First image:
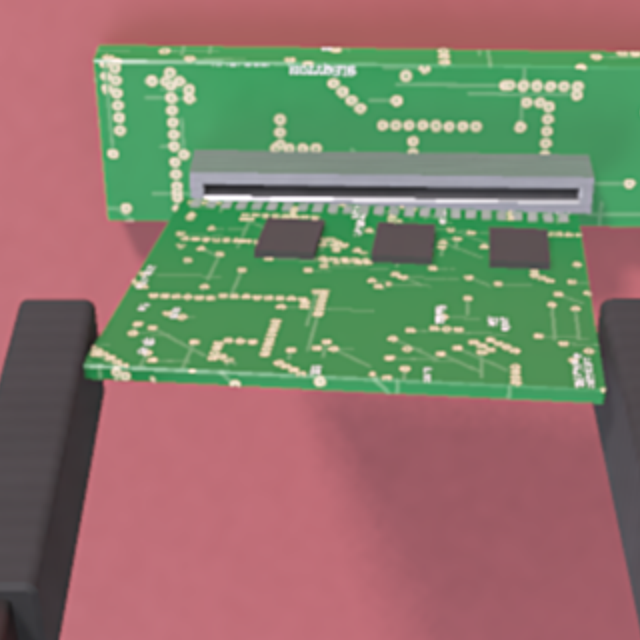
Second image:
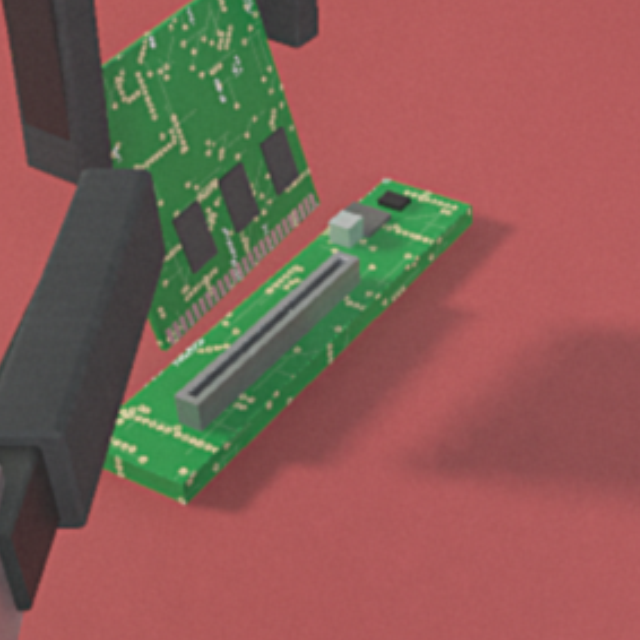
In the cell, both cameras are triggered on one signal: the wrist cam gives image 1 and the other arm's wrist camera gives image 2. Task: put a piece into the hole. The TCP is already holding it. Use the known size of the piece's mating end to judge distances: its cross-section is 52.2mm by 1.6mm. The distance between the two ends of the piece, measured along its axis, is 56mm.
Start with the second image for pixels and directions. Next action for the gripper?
Tilt the piece's tail end 11° to the right and 4° toward the viewer, pivoting on its leading end. Move the piece 4 mm to the right and 1 mm toward the viewer. Then slide it straight in.
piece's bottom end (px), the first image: (379, 210)
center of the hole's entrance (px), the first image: (391, 193)
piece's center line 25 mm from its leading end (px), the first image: (364, 276)
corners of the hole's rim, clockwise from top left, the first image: (204, 184), (578, 188), (577, 202), (205, 197)
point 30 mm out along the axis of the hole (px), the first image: (394, 307)
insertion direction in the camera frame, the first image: [0.00, -0.55, 0.83]
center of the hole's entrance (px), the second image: (272, 322)
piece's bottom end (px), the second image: (245, 273)
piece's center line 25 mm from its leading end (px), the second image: (207, 170)
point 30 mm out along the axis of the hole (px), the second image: (258, 203)
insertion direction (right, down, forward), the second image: [-0.01, 0.83, 0.56]
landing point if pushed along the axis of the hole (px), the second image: (251, 321)
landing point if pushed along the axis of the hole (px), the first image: (379, 167)
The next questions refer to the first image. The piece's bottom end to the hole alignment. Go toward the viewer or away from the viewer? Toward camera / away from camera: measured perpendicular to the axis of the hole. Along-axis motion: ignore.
away
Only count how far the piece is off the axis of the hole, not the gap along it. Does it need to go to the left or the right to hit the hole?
right
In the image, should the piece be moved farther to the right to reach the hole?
Yes
